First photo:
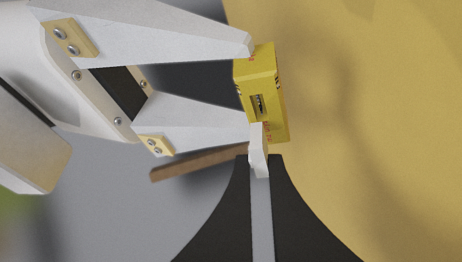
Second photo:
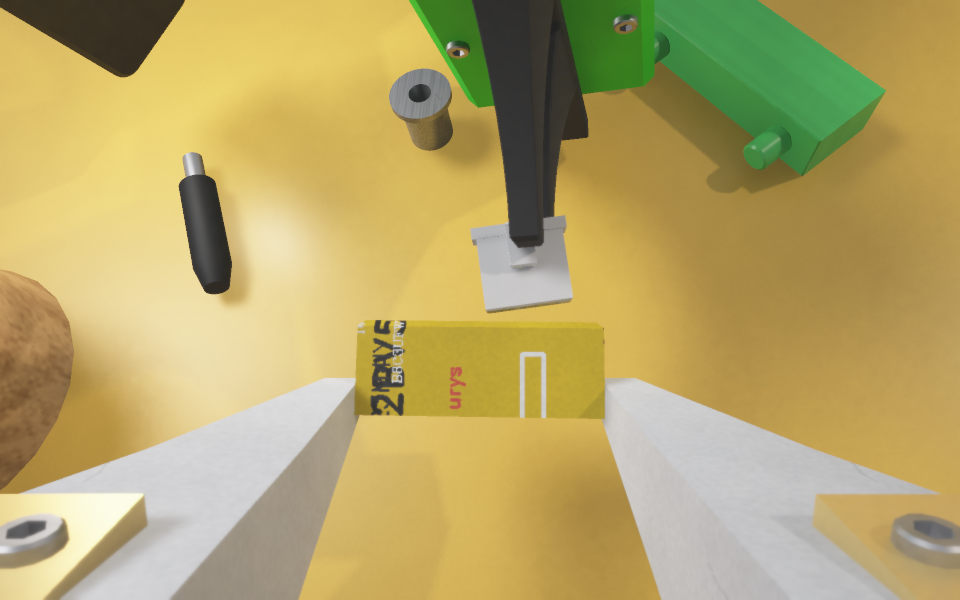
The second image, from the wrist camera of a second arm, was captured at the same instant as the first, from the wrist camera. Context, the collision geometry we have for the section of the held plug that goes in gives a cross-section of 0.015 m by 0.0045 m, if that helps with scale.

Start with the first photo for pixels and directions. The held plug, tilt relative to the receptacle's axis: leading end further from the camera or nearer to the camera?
Further

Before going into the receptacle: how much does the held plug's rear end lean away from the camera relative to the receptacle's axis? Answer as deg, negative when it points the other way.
-8

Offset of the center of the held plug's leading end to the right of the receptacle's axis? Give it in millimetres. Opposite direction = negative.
-0.5

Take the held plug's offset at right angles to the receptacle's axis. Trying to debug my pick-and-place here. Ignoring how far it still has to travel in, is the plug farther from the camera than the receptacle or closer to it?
Farther

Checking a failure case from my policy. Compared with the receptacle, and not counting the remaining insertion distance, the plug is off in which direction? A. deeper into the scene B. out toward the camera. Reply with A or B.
A

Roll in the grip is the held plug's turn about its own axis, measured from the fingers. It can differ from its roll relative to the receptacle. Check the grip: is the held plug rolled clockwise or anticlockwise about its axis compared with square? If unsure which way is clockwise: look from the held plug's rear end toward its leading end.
Anticlockwise

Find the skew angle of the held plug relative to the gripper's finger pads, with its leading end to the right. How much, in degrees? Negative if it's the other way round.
3

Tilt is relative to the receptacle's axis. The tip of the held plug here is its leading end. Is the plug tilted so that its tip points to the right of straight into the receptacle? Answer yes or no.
yes

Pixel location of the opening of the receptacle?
[259, 108]

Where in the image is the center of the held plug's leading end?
[259, 135]

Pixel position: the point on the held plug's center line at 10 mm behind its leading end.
[259, 154]

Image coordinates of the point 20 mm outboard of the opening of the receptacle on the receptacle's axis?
[262, 153]

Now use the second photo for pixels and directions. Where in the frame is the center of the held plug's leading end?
[529, 306]

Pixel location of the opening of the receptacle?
[456, 324]

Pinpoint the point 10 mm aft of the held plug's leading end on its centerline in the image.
[521, 250]

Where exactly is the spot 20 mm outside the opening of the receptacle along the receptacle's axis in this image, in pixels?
[458, 214]

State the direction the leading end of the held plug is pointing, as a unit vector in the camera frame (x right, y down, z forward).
[0.13, 0.98, -0.13]

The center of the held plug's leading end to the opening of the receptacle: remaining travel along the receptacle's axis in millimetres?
2.9 mm

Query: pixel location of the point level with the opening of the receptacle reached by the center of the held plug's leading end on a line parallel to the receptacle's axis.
[529, 323]

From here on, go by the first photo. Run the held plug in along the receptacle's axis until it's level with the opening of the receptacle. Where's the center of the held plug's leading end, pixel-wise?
[259, 129]

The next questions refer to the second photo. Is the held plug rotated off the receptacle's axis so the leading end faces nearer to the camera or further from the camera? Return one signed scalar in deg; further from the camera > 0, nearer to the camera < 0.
1
